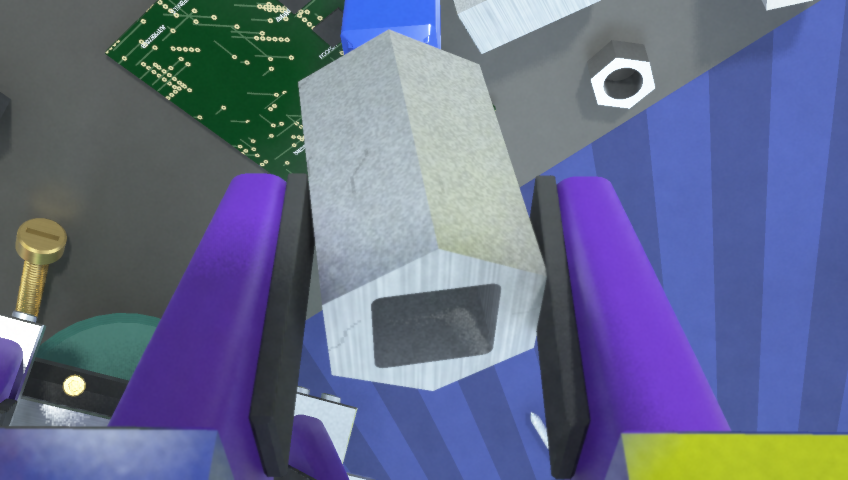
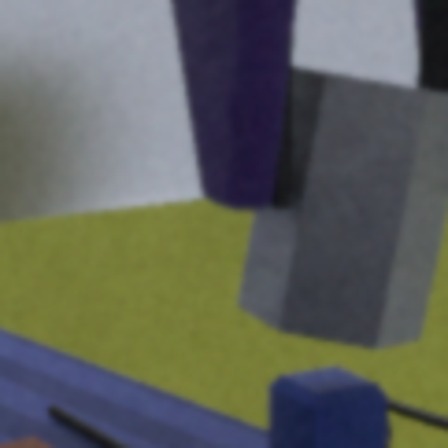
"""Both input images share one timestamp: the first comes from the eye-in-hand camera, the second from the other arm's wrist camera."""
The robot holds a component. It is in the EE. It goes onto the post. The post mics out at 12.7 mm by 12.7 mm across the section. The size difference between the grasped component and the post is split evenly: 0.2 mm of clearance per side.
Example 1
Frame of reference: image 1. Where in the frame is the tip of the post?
[392, 74]
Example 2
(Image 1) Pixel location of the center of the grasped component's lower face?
[390, 111]
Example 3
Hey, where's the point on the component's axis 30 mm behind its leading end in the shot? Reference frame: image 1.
[429, 297]
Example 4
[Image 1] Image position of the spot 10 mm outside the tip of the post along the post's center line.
[390, 122]
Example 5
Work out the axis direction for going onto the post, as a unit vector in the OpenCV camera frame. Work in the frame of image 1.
[0.00, -0.74, 0.67]
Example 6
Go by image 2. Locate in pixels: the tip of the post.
[327, 378]
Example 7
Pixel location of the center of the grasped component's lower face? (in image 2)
[328, 324]
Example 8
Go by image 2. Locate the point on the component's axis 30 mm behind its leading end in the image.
[370, 110]
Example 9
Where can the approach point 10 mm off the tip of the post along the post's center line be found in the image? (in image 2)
[329, 310]
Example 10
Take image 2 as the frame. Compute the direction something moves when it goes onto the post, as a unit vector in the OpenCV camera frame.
[-0.01, 0.96, 0.27]
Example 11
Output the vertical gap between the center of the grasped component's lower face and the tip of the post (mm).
8.0 mm
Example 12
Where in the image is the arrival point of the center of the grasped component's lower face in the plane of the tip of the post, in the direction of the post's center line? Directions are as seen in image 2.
[327, 378]
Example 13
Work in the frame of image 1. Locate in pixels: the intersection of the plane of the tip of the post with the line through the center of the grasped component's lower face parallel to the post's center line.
[392, 73]
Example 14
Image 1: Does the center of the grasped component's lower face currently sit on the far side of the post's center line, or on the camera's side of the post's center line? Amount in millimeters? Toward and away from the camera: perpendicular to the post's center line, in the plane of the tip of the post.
Camera's side, 0.1 mm
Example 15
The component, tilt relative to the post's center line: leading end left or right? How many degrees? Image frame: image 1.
Left, 10°
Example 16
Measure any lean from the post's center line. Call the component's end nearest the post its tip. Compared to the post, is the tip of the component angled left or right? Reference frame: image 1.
Left.
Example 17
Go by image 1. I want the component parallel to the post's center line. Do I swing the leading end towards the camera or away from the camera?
Away
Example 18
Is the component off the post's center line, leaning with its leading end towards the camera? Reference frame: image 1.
Yes
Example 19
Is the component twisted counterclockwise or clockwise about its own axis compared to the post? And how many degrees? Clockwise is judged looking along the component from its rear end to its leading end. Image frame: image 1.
Clockwise, 5°
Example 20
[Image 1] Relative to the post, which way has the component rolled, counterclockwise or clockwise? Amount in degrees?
Clockwise, 5°
